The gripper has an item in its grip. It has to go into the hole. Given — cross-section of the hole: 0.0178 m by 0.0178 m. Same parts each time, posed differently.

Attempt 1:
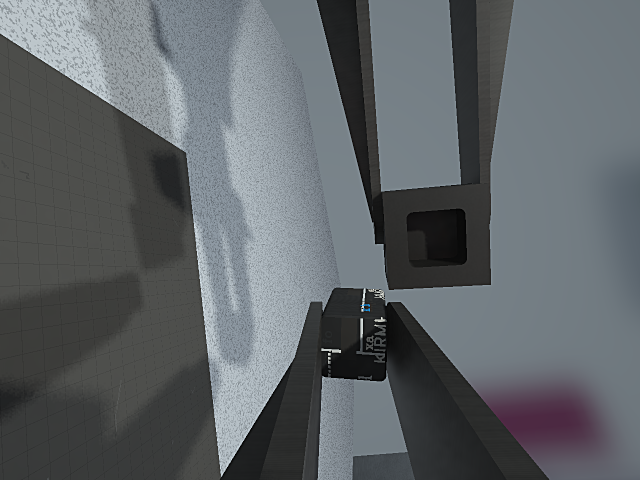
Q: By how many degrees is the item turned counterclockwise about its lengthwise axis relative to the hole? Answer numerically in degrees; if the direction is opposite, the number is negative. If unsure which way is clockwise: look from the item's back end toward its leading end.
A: -5
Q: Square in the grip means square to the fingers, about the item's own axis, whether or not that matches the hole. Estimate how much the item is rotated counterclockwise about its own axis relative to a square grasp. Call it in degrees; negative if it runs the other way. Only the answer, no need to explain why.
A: 0
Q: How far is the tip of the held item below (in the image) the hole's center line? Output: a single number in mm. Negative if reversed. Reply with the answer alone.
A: 25
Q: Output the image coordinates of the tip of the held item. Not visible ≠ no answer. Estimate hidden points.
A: [357, 313]
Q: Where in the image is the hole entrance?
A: [436, 238]
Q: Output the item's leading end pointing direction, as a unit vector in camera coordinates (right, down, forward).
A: [0.15, -0.13, 0.98]

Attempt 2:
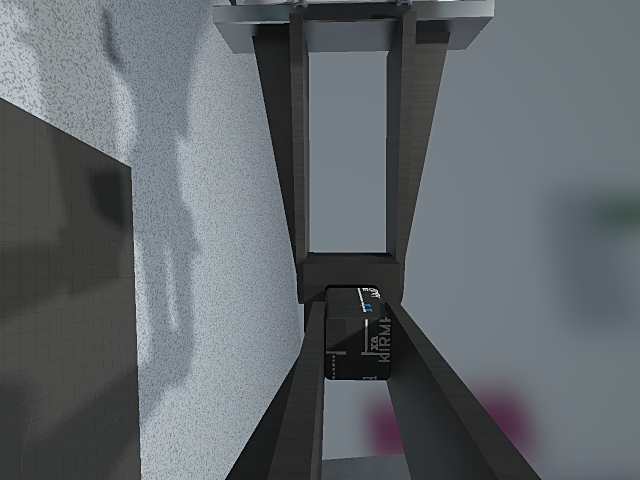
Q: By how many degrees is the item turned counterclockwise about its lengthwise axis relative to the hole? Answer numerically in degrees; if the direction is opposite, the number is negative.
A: 0
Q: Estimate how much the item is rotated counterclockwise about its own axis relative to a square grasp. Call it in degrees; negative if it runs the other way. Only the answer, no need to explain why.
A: 0
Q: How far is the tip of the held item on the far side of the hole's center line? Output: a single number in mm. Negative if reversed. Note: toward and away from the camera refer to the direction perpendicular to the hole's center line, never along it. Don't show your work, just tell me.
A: 0
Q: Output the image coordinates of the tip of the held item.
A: [351, 312]
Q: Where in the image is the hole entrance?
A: [351, 310]
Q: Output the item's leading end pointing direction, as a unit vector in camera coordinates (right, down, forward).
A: [0.03, -0.14, 0.99]

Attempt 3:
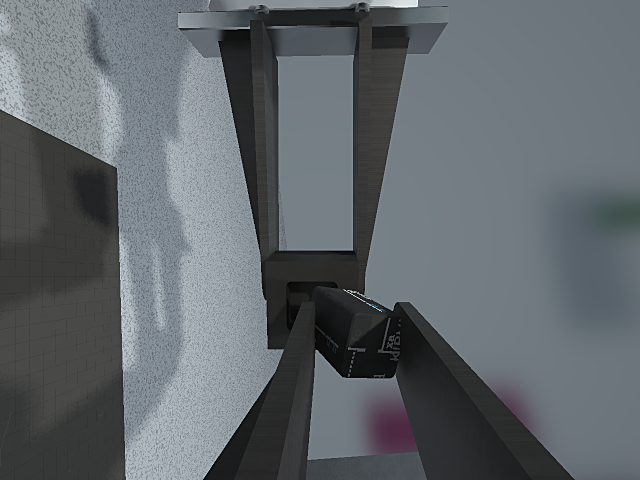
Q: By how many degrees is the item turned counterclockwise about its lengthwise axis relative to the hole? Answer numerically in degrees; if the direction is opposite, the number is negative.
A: -14
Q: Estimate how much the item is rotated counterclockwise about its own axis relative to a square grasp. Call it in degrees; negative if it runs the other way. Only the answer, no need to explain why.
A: -14
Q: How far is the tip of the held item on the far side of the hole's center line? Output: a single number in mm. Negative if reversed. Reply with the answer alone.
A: -1
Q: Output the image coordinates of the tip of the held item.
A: [331, 313]
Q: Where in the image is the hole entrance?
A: [312, 306]
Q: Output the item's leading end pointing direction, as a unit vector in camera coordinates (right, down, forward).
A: [-0.39, -0.13, 0.91]

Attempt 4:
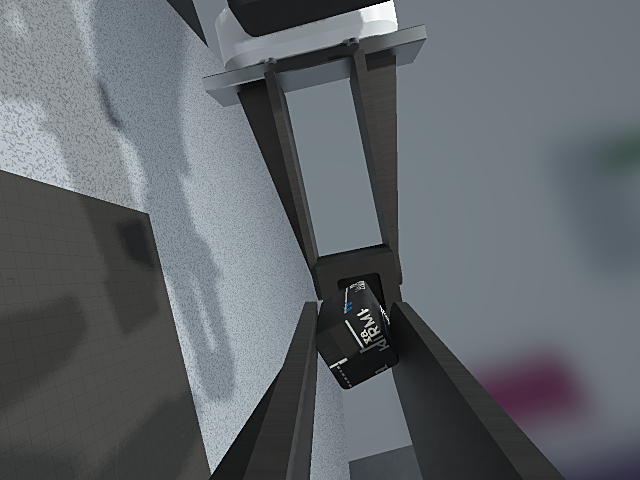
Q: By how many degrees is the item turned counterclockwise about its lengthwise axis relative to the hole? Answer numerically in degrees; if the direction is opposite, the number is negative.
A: 20
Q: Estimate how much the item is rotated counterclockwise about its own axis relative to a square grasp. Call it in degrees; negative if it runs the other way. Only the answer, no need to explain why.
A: 32
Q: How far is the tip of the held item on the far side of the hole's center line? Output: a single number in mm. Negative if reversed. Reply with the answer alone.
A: -4
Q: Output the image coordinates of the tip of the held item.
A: [354, 312]
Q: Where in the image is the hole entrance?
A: [361, 296]
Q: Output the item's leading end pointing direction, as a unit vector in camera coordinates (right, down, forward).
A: [0.09, -0.16, 0.98]

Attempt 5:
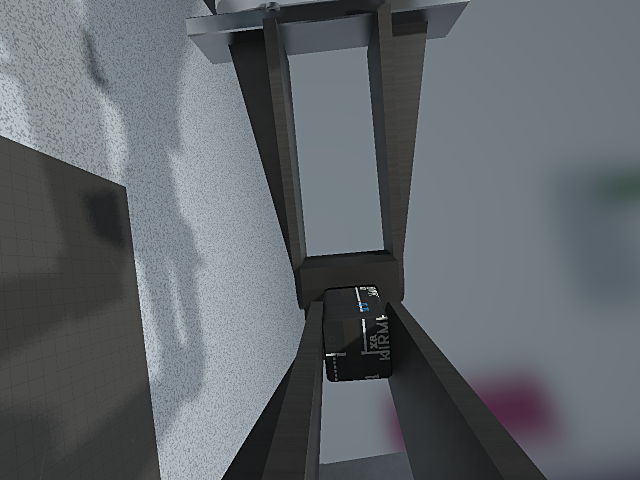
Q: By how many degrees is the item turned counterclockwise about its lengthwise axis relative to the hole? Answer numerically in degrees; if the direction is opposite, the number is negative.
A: 0
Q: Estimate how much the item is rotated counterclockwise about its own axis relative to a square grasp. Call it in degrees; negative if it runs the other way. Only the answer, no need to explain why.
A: 5
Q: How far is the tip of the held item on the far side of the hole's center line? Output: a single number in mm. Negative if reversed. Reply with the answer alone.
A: 0
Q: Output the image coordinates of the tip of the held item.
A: [351, 312]
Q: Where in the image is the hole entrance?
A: [352, 312]
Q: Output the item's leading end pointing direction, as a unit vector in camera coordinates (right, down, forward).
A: [0.04, -0.14, 0.99]

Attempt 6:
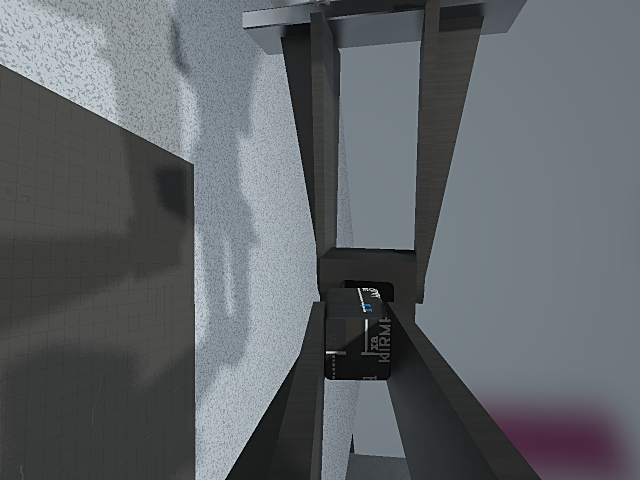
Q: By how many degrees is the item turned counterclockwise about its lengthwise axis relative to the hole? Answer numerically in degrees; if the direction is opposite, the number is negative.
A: 0
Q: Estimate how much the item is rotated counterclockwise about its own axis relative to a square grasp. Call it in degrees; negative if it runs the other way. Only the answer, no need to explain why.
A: 0
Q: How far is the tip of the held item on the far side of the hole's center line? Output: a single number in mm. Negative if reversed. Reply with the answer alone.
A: 2
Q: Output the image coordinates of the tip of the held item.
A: [351, 312]
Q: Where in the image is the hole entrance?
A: [366, 306]
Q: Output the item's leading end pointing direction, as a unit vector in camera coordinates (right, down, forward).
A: [0.03, -0.14, 0.99]

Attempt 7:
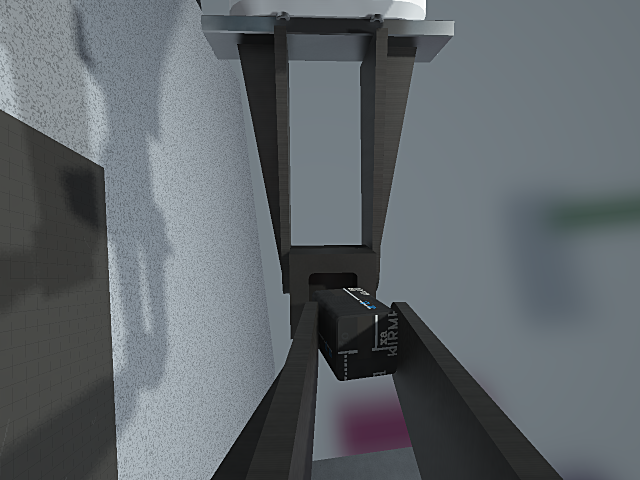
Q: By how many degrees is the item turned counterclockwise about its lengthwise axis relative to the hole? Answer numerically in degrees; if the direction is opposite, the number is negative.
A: 0
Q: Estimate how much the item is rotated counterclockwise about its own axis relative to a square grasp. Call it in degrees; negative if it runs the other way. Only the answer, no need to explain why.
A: 0
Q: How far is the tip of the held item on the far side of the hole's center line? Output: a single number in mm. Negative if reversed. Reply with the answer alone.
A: 2
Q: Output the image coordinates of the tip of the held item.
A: [337, 314]
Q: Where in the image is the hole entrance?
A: [333, 296]
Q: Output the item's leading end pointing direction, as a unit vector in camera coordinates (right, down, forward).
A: [-0.25, -0.10, 0.96]

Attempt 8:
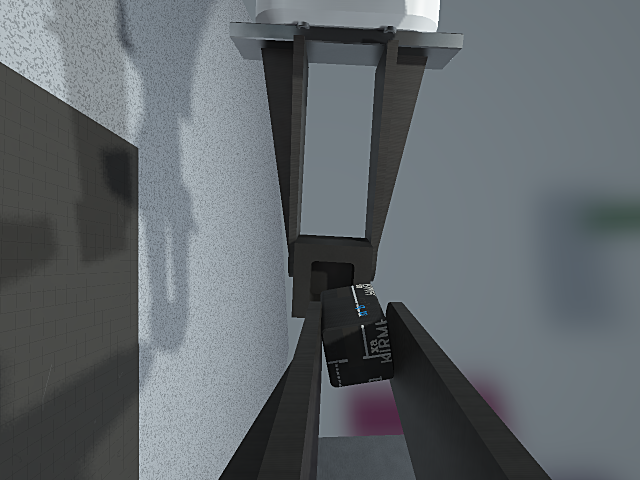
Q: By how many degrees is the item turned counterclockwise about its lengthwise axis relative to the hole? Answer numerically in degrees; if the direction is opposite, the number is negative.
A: 13
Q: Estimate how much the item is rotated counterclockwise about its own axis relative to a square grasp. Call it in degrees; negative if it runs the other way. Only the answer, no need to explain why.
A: 10
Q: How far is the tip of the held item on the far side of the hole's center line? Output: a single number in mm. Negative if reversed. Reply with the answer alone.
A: 1
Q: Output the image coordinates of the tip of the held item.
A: [349, 310]
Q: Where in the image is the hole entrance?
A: [331, 283]
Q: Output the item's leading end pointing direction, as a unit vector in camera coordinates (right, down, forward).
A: [0.00, -0.22, 0.97]
